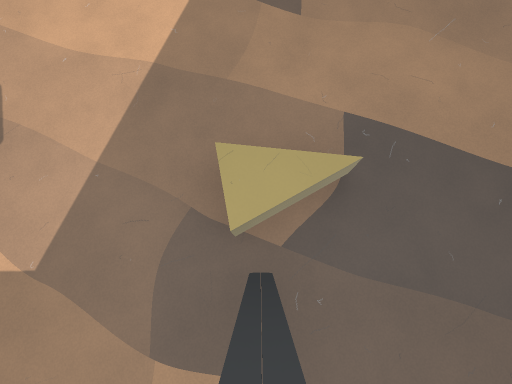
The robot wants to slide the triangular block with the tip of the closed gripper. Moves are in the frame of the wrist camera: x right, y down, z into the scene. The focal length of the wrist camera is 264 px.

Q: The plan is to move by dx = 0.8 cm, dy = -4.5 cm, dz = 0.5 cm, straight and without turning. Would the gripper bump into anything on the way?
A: Yes.

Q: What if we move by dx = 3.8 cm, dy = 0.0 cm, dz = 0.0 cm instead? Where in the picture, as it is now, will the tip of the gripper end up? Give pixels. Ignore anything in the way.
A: (363, 279)
